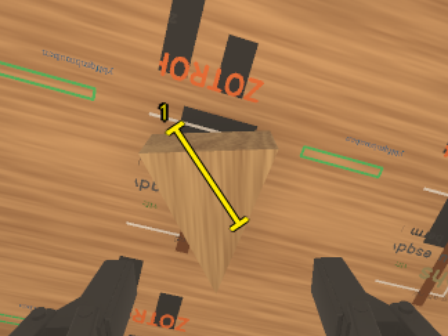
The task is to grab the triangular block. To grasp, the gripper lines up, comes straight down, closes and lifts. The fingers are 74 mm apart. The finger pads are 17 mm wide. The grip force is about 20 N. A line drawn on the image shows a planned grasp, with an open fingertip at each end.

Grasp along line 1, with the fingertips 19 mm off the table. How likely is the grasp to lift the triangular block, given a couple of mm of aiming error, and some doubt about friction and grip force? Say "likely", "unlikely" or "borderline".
unlikely
